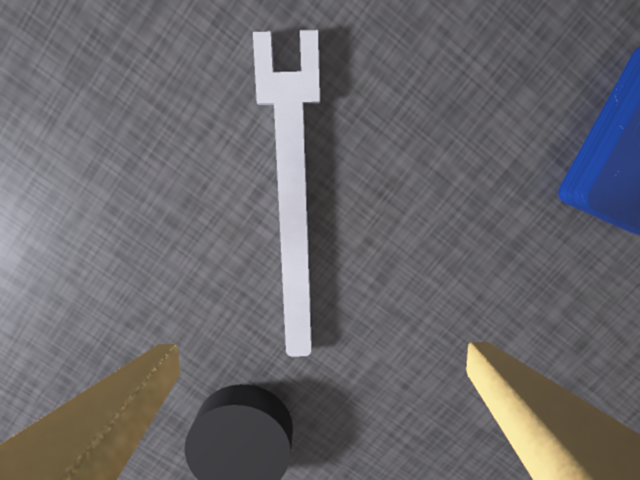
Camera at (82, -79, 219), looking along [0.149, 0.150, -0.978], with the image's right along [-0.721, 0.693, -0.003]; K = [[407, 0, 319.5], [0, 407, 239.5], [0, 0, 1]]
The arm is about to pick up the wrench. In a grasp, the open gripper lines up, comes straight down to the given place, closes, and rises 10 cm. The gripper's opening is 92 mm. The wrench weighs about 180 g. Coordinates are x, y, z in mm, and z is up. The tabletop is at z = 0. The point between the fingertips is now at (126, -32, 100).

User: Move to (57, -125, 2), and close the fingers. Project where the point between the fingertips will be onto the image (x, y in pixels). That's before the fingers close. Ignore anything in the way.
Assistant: (294, 46)

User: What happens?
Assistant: It's held firmly, and lifts cleanly.

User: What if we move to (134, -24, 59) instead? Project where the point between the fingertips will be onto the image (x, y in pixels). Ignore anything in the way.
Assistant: (322, 333)

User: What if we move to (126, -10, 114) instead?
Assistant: (376, 433)

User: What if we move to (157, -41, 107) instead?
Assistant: (232, 413)
